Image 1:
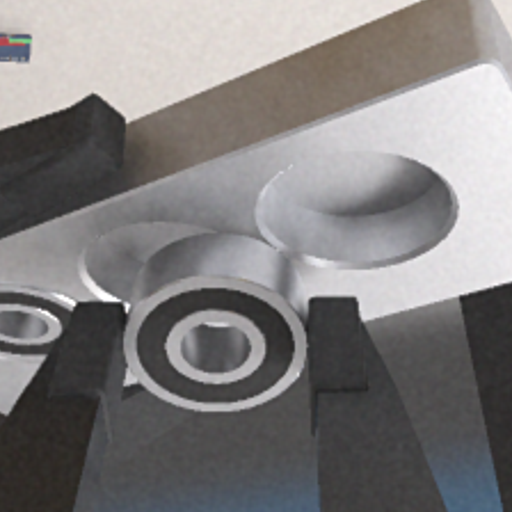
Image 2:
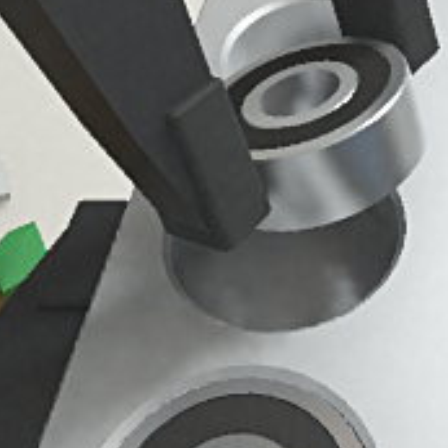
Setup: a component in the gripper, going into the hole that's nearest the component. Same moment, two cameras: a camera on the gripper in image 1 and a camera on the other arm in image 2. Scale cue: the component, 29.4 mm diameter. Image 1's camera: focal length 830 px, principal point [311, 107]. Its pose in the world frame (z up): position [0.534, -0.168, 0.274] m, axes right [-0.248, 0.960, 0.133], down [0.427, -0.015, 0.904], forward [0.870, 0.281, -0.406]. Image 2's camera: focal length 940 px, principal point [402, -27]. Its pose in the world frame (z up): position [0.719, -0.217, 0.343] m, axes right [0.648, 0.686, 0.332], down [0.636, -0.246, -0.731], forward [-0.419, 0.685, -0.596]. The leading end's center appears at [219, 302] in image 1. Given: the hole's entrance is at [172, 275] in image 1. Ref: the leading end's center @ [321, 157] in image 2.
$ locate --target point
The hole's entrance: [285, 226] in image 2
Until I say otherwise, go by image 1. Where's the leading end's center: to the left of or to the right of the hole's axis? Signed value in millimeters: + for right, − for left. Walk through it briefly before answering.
Leading end at [219, 302], hole at [172, 275]
Gap along the axis ≈ 5.3 mm
Pushed straight in, it lands at [222, 275]
Its miss has a component of 49.7 px right
Scale that way ≈ 5.81 px/mm
Offset = 49.7 / 5.81 = 8.6 mm
So: 8.6
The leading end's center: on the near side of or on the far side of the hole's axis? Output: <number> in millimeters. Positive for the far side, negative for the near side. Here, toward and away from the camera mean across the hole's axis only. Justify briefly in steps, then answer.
Image 1: leading end at [219, 302], hole at [172, 275]
Image 2: leading end at [321, 157], hole at [285, 226]
Let g be the gap along the axis, d the offset away from image 1's camera, and s the offset to the right in image 1
s ≈ 8.6 mm
In image 1 it looks 3.6 mm out along the axis: 0.86 g + 0.51 d - 0.02 s = 3.6
In image 2 it looks 8.2 mm out along the axis: 0.64 g - 0.61 d + 0.46 s = 8.2
Solving: g = 5.2 mm, d = -1.5 mm
So: -1.5
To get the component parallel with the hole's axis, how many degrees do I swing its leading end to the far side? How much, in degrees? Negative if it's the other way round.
-18
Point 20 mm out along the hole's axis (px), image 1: [157, 386]
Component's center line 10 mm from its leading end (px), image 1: [216, 345]
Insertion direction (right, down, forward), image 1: [0.00, -0.73, 0.68]
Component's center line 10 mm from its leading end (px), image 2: [300, 96]
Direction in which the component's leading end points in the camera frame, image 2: [0.25, 0.89, 0.39]
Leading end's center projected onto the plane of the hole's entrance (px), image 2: [324, 183]
